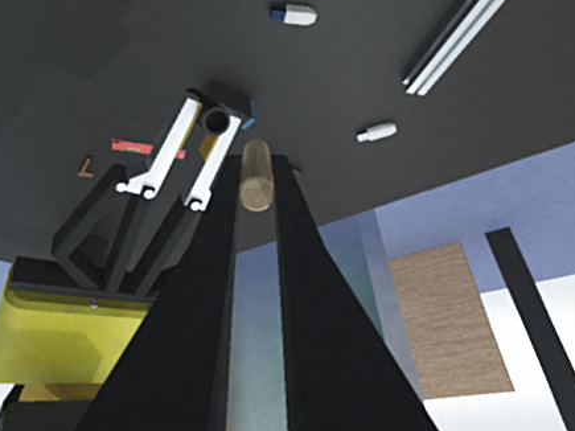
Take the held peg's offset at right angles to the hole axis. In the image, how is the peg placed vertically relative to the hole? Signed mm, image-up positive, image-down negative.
+2.5 mm

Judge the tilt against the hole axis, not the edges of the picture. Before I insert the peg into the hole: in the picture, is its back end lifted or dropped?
Lifted

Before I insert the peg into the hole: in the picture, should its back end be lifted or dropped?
Dropped

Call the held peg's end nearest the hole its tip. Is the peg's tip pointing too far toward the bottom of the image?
Yes

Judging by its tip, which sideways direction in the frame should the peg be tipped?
Left

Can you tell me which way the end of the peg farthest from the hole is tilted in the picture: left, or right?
Left
